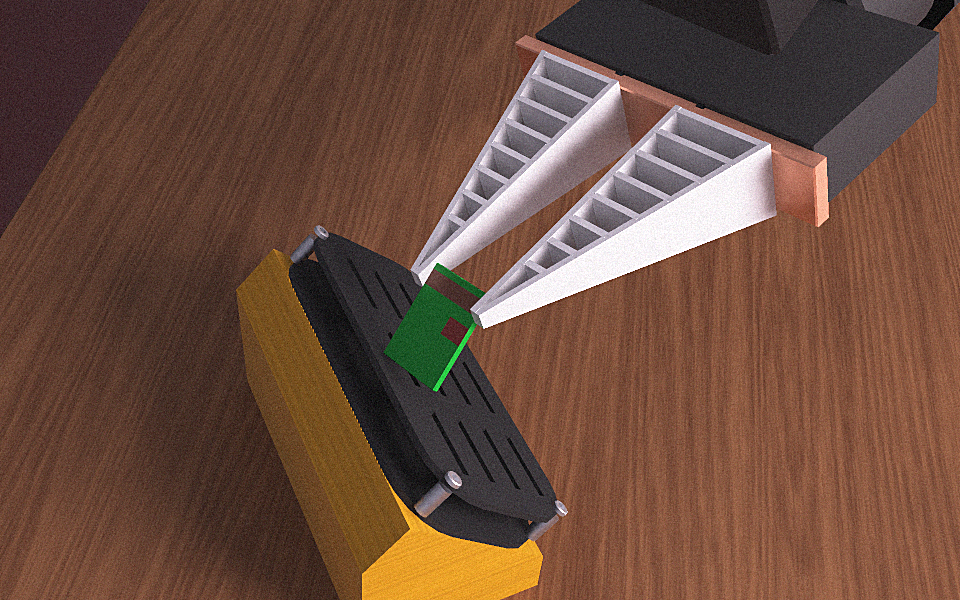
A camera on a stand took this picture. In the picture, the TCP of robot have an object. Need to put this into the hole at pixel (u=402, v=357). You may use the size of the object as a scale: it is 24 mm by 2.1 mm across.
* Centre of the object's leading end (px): [409, 372]
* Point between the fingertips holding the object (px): [446, 298]
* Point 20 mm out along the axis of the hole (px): [445, 314]
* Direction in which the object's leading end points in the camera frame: [-0.51, 0.86, 0.05]
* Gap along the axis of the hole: 4.1 mm
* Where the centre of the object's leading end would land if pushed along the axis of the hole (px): [400, 381]
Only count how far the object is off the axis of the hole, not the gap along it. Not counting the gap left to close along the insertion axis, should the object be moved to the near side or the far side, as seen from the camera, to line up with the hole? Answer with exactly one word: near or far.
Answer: far
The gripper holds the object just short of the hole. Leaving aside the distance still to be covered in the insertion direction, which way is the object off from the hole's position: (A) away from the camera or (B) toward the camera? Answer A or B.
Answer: B
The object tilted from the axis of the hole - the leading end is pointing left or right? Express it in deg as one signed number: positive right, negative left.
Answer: +14
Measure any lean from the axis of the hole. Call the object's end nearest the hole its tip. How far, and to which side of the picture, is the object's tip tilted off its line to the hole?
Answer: 14° to the right
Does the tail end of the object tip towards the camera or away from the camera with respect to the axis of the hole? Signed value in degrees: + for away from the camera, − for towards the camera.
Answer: +14
